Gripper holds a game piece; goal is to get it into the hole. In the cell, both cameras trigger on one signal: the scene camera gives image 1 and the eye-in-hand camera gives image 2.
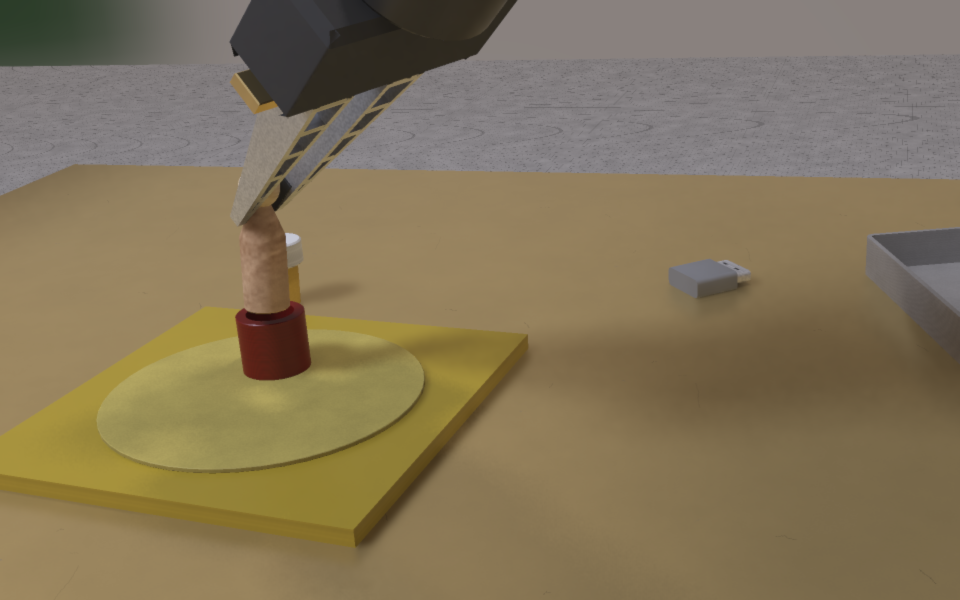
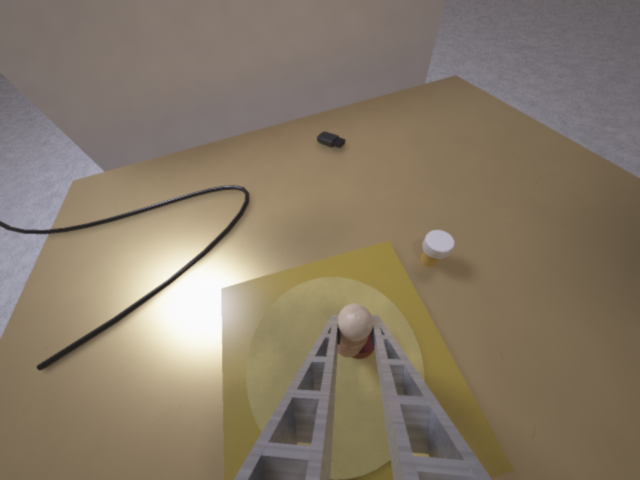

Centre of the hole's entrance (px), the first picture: (269, 312)
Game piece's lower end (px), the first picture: (267, 306)
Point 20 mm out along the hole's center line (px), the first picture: (264, 272)
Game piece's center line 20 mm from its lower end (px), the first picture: (264, 265)
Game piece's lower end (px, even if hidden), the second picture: (347, 341)
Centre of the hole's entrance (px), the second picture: (358, 330)
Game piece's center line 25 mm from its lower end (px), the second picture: (350, 334)
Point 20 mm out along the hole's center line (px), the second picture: (359, 323)
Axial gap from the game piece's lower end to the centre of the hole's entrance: 8 mm
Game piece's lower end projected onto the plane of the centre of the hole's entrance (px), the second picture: (347, 343)
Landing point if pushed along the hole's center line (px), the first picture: (269, 322)
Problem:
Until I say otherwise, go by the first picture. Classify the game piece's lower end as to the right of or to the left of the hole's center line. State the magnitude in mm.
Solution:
1 mm left
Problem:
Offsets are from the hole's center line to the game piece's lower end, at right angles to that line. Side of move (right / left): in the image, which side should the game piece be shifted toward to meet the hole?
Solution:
Right
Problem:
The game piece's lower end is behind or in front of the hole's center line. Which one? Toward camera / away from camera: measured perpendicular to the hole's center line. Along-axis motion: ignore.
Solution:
In front
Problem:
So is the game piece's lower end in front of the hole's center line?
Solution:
Yes
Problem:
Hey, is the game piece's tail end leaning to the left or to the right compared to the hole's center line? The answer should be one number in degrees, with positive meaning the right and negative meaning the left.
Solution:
3.7
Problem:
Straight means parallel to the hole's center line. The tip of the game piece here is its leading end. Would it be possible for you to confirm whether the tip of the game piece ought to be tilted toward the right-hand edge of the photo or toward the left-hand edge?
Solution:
It ought to be tilted toward the right-hand edge.
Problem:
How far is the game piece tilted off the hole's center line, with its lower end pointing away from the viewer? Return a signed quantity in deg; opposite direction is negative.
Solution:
-1.9
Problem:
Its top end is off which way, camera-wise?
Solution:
Away from the camera.
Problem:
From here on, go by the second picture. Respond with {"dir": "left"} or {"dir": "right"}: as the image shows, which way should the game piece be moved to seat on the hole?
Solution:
{"dir": "right"}
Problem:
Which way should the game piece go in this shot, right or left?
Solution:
It should go right.
